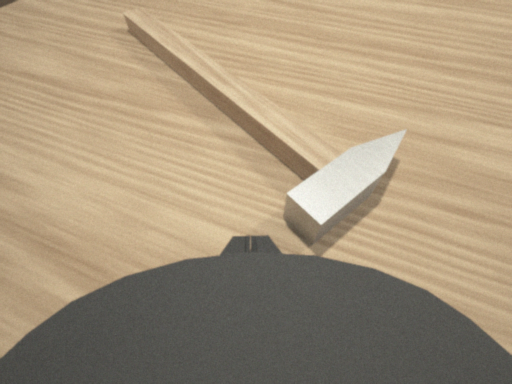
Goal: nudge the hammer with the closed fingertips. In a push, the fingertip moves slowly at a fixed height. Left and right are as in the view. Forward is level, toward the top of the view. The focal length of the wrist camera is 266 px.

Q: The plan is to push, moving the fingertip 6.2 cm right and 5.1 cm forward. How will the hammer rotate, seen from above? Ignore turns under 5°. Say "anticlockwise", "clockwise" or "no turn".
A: anticlockwise

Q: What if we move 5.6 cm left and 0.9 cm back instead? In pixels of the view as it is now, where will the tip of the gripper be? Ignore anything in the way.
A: (121, 264)

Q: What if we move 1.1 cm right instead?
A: (275, 246)
